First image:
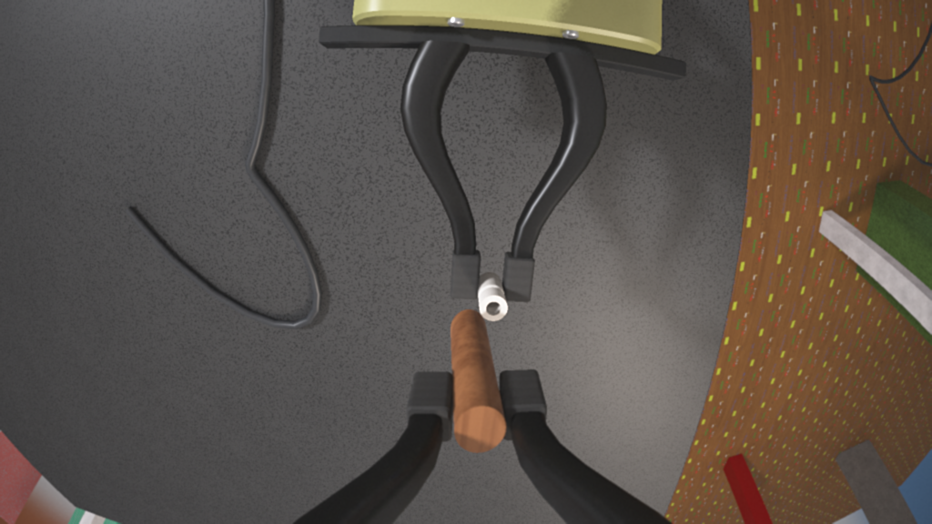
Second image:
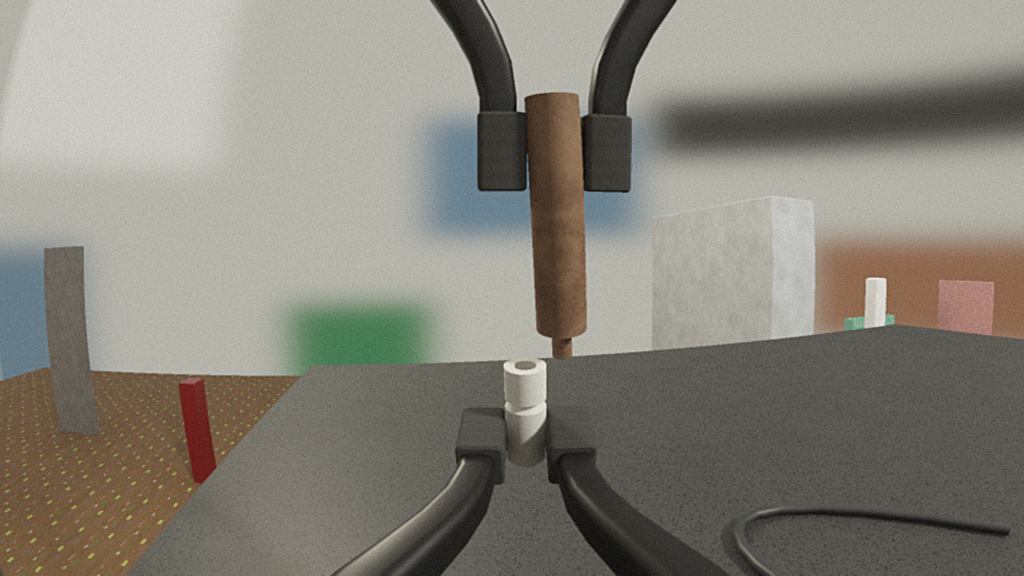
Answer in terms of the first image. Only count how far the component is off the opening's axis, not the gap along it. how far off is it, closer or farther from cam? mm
farther, 2.7 mm
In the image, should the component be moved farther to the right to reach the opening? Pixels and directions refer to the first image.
Yes
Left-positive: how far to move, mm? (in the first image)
-8.4 mm
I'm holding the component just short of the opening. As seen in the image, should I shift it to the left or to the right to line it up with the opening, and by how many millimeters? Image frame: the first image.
To the right, 8.4 mm
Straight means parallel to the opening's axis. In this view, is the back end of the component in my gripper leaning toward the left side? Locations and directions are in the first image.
No
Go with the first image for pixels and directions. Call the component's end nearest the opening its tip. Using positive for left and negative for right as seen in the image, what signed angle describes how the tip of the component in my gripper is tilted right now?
2°
